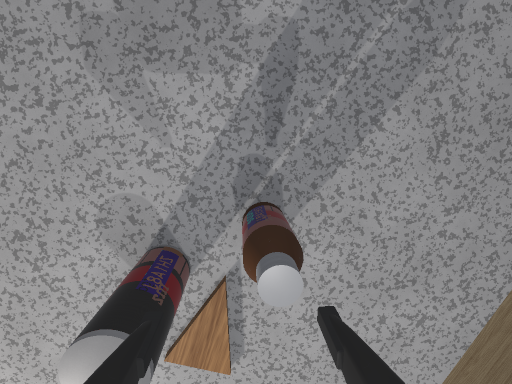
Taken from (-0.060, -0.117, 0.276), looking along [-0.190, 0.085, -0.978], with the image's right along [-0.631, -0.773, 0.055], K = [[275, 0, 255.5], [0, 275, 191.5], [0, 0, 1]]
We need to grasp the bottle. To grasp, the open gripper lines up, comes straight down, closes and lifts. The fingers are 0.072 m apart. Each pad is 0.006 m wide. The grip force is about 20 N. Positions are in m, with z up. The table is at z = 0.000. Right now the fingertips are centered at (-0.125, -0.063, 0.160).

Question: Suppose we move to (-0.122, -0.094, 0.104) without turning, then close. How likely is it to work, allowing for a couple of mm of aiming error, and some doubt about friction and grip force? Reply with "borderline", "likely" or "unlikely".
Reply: unlikely

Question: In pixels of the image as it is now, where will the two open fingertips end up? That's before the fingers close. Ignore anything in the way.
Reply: (219, 233) and (328, 231)
